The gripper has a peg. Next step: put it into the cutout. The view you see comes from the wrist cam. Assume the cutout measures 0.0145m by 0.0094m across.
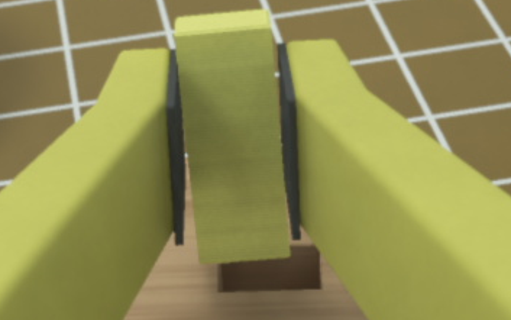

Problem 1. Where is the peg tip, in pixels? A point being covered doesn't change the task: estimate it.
(244, 250)
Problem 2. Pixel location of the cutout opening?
(269, 267)
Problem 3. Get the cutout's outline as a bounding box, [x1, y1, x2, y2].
[218, 244, 322, 291]
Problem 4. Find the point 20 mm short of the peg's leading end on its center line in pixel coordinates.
(231, 119)
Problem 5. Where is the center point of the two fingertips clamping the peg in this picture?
(230, 109)
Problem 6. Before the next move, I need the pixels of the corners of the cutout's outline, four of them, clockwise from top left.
(219, 247), (319, 244), (322, 288), (218, 291)
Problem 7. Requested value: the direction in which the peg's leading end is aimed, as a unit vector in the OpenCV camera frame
[0.11, 0.93, 0.35]
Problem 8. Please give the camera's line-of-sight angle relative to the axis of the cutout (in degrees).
48
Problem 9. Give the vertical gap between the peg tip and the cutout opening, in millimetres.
4
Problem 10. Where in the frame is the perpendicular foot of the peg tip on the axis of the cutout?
(268, 248)
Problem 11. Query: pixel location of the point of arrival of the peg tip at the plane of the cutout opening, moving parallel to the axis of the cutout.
(245, 269)
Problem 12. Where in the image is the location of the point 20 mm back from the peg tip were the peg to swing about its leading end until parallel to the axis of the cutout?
(236, 137)
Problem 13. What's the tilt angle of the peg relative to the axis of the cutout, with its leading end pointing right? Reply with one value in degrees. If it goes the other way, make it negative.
+1
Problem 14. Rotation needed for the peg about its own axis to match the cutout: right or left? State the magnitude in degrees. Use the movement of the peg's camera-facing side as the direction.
2° left
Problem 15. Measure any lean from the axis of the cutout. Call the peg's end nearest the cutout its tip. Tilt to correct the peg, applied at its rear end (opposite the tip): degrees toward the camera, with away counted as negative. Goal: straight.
15°
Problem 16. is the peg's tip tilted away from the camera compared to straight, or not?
no
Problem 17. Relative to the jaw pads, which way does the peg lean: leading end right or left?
Right
